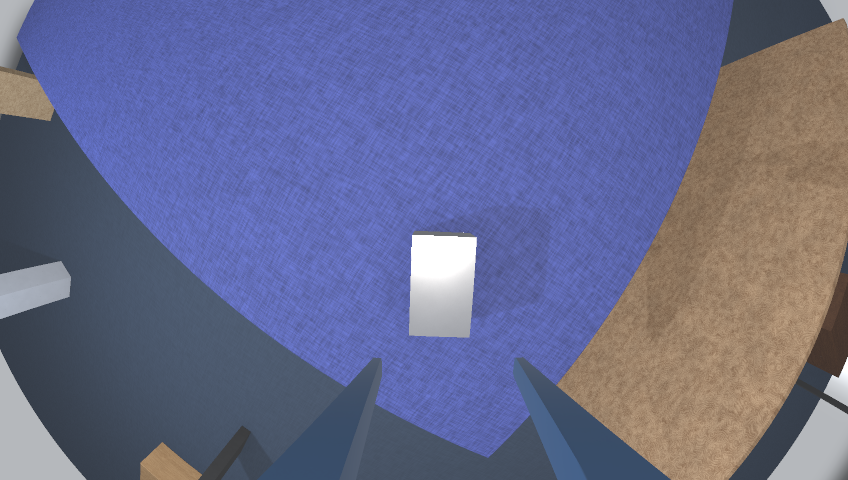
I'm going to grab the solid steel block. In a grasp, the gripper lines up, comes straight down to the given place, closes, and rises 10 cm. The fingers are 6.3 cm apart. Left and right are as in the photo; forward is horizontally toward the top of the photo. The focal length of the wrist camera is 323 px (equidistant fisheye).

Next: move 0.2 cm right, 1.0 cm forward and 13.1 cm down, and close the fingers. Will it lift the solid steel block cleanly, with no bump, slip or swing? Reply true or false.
true

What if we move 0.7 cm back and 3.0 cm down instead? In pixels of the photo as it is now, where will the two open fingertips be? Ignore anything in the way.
[389, 352] and [500, 352]

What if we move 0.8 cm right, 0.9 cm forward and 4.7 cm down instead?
[405, 316] and [509, 316]
